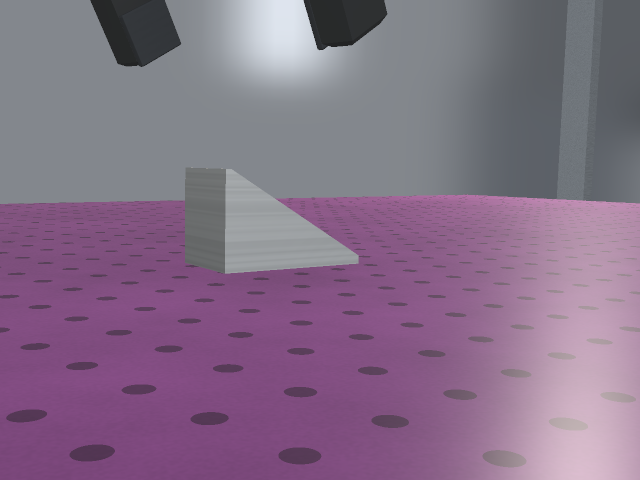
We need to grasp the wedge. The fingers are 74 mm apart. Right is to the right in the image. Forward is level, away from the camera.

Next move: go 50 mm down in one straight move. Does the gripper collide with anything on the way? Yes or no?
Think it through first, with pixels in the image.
Path of the gripper's tip: (241, 47) to (239, 203)
Height above the table: 72 mm to 22 mm
Nothing is in the way.
Answer: No
